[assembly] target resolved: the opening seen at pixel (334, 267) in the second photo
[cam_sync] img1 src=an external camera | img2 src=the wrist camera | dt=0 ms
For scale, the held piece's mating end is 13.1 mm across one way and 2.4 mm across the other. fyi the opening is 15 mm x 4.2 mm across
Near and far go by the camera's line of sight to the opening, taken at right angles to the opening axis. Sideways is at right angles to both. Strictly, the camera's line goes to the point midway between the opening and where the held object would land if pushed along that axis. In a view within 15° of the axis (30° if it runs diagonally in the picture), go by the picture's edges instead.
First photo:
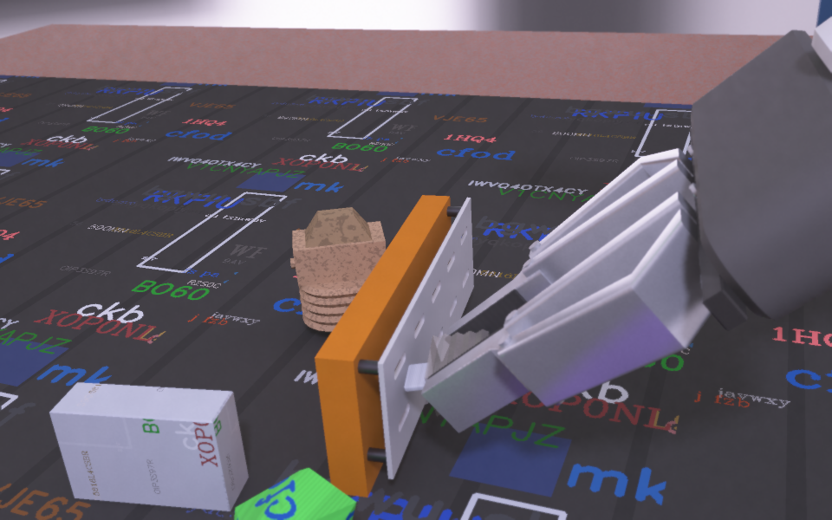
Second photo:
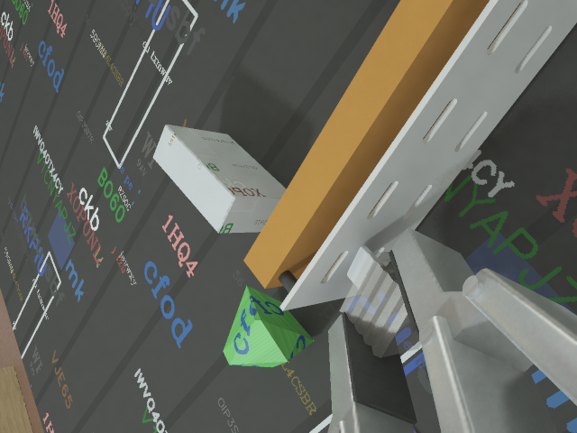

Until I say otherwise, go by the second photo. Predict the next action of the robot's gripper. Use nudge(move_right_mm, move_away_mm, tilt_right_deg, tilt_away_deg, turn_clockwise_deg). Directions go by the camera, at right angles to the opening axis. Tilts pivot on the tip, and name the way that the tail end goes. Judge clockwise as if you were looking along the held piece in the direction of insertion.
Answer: nudge(-7.0, -5.0, 1, 11, 8)
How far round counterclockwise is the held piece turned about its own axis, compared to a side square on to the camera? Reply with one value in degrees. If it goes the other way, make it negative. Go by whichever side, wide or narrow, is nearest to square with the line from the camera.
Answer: 36
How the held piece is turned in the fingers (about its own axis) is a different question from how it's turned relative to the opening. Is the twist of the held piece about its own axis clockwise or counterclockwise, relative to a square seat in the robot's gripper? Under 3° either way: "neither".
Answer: counterclockwise
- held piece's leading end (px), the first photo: x=407, y=378
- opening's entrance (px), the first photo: x=400, y=365
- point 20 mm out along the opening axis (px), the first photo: x=454, y=370
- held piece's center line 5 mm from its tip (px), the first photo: x=420, y=376
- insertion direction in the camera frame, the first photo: [-0.97, -0.06, 0.25]
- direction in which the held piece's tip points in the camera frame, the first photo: [-0.96, 0.14, 0.25]
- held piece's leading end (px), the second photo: x=355, y=260
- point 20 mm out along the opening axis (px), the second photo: x=373, y=312
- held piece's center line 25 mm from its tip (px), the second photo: x=402, y=312
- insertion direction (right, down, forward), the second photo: [-0.57, -0.65, 0.51]
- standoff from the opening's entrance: 1.3 mm
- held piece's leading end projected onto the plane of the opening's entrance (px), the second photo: x=353, y=257
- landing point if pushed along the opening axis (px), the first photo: x=404, y=377
